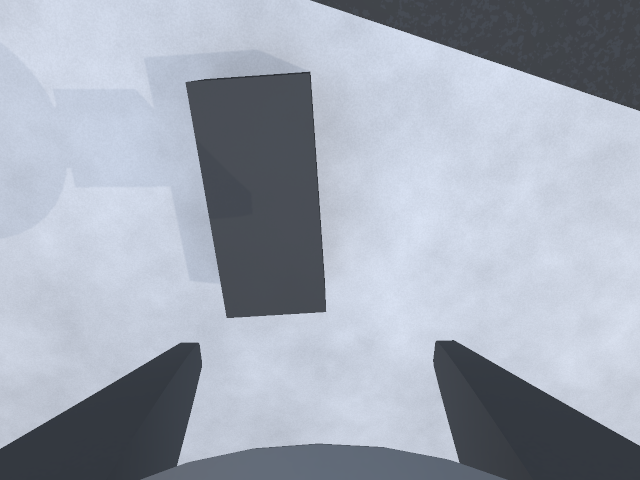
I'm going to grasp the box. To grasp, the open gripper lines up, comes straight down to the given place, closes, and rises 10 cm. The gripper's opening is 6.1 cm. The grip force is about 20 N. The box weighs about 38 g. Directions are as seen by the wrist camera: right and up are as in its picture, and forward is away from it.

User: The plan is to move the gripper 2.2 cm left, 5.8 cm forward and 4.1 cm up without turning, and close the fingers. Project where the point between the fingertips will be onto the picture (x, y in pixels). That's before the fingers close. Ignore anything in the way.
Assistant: (263, 211)

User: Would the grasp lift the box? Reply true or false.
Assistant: false
